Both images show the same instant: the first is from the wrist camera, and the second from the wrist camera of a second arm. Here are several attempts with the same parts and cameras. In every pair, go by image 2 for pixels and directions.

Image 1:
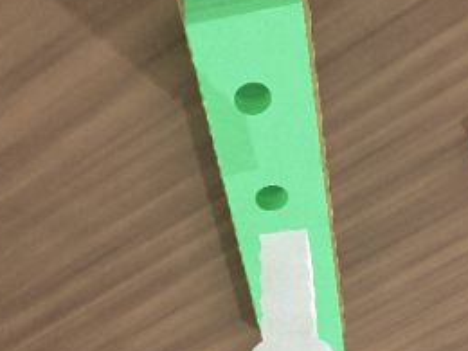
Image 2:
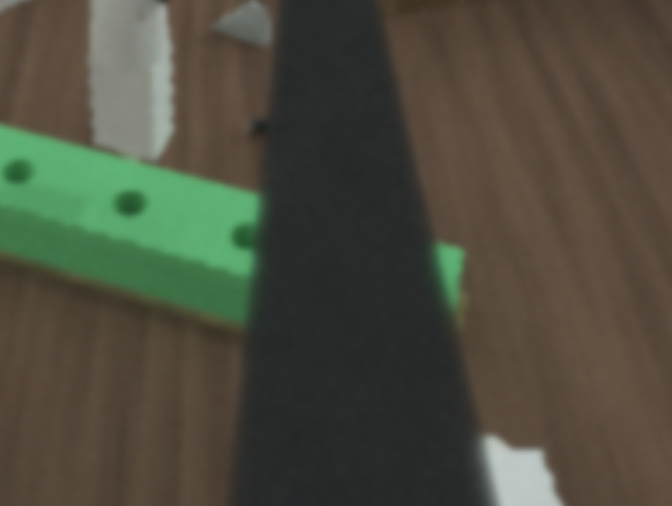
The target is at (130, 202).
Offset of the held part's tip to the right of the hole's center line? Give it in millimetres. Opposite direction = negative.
1.3
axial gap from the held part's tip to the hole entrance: 11.7 mm

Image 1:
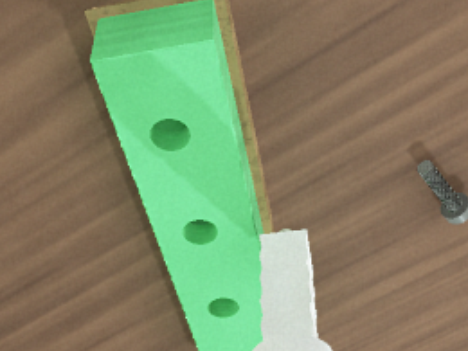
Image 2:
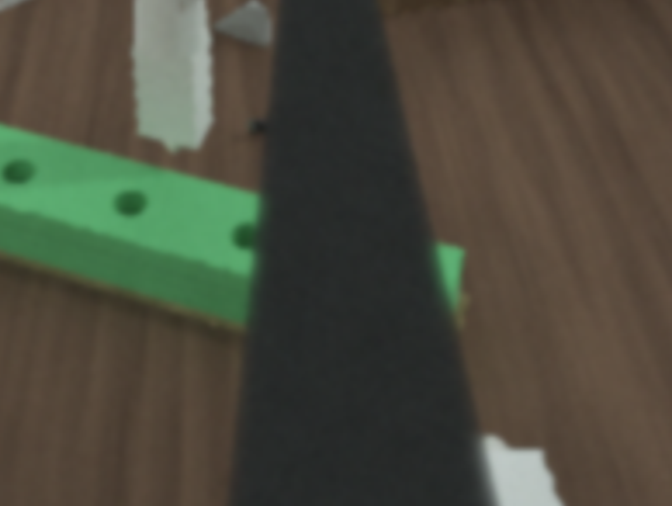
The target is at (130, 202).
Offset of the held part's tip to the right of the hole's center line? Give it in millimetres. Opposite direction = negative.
10.4
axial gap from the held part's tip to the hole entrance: 1.1 mm
